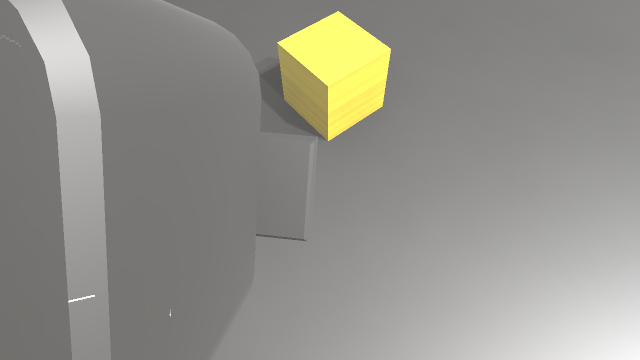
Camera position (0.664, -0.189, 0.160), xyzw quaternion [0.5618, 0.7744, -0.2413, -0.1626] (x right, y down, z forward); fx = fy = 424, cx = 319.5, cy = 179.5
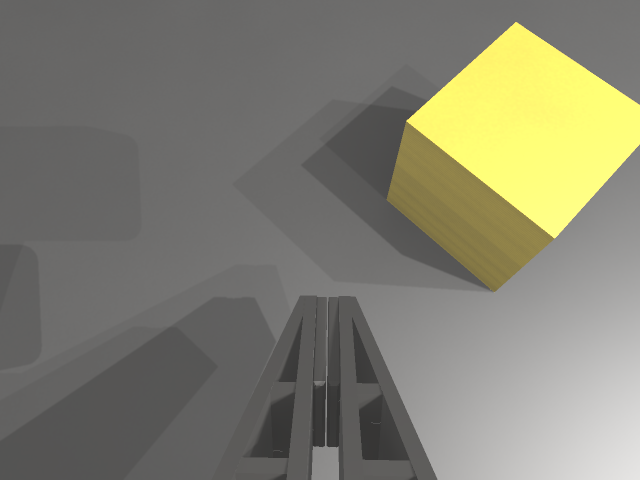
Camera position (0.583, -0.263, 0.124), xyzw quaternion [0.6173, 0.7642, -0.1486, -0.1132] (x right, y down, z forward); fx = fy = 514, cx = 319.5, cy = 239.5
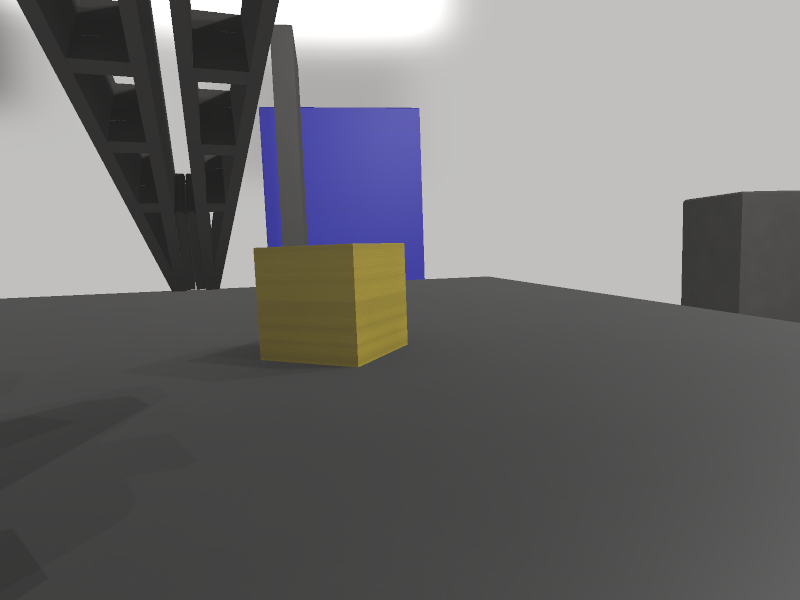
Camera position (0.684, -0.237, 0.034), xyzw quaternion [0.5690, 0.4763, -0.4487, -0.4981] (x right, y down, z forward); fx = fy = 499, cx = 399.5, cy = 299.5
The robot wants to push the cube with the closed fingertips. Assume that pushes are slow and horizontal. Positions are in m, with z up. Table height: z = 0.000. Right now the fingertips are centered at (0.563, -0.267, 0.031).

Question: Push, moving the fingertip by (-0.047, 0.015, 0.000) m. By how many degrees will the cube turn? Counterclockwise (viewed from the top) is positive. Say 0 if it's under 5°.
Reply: -24

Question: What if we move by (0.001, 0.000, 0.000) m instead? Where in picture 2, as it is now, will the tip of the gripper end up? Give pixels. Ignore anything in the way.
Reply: (325, 332)

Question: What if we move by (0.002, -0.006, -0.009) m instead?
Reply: (294, 336)

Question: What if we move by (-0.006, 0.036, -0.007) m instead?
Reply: (517, 339)
